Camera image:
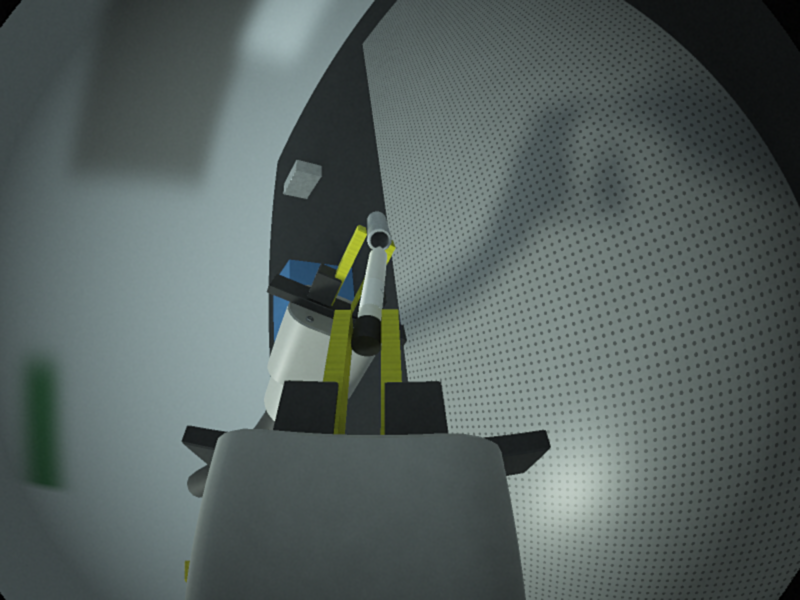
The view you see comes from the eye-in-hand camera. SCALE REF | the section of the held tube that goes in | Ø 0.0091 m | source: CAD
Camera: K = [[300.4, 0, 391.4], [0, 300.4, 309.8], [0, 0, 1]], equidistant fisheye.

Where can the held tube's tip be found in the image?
(379, 248)
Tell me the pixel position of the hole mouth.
(379, 240)
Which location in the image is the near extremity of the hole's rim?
(378, 231)
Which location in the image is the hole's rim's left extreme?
(370, 241)
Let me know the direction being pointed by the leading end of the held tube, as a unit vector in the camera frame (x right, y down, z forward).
[0.04, -0.65, 0.76]
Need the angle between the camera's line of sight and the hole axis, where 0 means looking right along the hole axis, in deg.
17°
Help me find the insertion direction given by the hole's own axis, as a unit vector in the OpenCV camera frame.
[-0.08, -0.50, 0.86]
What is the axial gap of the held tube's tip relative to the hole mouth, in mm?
2 mm
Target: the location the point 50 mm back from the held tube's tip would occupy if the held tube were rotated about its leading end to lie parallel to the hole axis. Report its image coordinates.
(384, 288)
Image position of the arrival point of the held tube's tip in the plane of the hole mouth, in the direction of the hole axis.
(379, 247)
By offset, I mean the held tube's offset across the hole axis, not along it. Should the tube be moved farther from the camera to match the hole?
No
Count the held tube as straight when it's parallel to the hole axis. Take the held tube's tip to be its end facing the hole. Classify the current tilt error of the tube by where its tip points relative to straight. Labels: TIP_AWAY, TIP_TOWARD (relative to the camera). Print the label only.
TIP_TOWARD
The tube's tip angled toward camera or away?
toward
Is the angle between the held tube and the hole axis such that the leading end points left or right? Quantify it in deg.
Right, 8°
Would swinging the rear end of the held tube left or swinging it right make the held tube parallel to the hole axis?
Right
